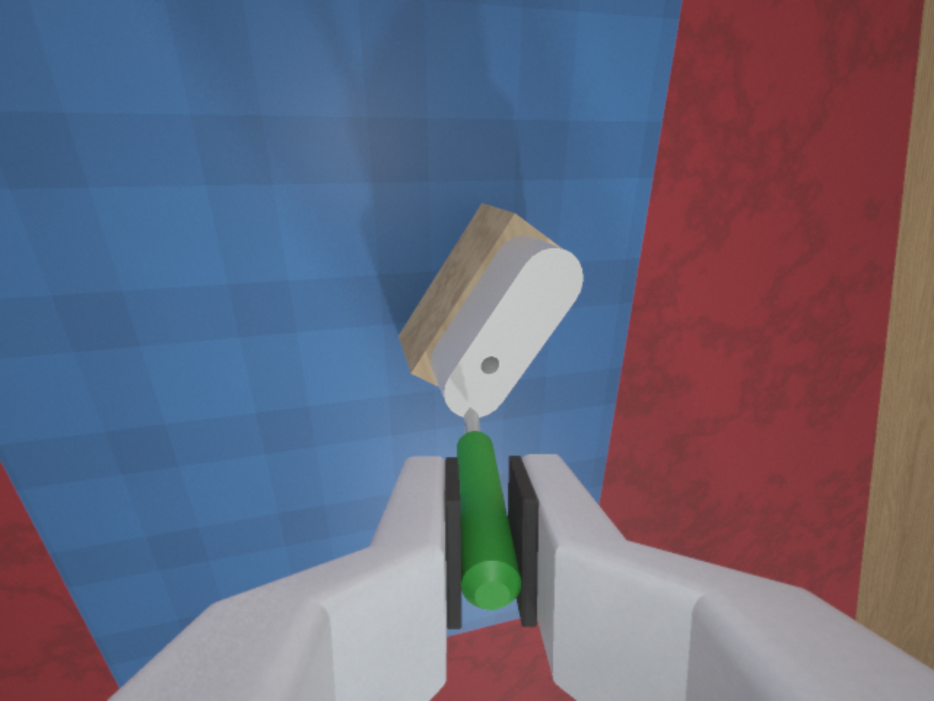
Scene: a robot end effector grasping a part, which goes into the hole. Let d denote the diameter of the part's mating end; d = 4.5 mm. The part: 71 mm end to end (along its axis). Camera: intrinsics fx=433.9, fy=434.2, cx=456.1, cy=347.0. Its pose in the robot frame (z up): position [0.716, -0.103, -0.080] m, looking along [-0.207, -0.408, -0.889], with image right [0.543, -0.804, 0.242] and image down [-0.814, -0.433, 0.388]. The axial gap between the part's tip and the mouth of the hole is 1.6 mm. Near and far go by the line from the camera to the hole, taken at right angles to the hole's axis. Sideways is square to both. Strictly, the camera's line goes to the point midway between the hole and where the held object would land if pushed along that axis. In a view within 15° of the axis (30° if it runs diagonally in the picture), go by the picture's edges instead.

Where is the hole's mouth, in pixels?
x=490, y=365
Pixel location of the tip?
x=470, y=408
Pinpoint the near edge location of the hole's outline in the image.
x=485, y=358
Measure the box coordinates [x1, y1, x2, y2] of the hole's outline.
[480, 356, 499, 374]
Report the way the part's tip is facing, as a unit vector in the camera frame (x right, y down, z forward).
[-0.02, -0.27, 0.96]
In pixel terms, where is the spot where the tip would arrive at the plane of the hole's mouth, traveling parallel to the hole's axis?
x=468, y=405
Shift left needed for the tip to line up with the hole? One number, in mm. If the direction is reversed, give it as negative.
-12.1
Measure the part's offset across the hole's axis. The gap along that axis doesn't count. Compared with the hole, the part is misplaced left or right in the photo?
Left
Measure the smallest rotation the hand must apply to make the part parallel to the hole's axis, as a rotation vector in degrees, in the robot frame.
[15, 1, 0]
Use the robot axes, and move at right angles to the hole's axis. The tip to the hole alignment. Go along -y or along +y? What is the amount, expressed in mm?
2.0 mm +y
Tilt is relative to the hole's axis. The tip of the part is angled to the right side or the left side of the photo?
It is angled to the right side.
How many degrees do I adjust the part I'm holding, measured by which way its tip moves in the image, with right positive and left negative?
-7.4°
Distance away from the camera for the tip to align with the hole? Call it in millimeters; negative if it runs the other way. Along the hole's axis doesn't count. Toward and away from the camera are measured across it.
-8.4
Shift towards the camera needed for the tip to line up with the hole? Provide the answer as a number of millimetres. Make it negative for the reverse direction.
+8.4
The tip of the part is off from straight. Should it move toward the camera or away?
toward
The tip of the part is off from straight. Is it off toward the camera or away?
away
